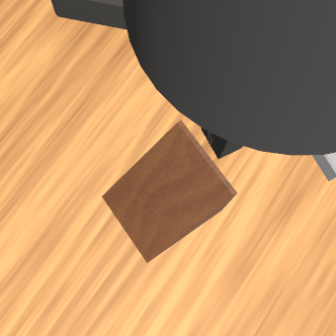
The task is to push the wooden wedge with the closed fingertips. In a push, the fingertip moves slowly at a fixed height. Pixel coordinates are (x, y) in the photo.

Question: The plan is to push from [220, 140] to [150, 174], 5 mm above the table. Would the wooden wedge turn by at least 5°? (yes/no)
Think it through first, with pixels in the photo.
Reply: In the photo, it goes mostly left.
The center of mass is at [173, 190]. Projected to the push's height, it's at [172, 194].
The push's line passes above the center of mass.
Pushing left, above the center of mass, turns it counterclockwise.
Answer: yes
